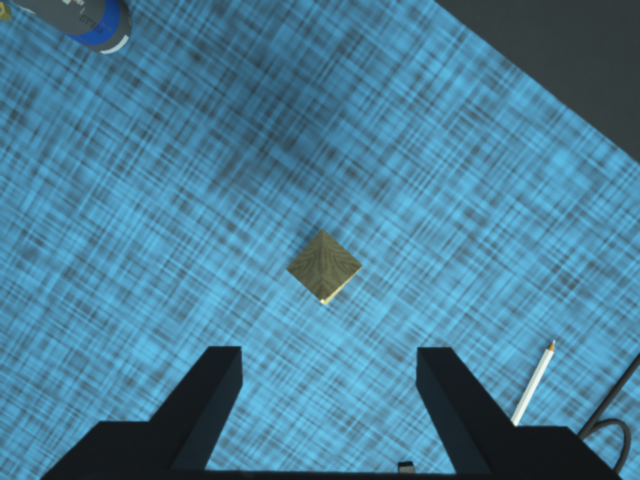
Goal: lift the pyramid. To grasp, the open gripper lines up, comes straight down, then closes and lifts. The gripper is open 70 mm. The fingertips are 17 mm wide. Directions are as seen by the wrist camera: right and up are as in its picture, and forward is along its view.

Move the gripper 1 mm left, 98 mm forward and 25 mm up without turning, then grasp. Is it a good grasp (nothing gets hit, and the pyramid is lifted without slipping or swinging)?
No.

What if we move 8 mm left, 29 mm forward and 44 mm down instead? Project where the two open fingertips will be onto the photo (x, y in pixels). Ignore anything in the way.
(241, 430) and (382, 432)

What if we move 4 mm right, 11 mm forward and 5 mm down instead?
(256, 366) and (416, 367)
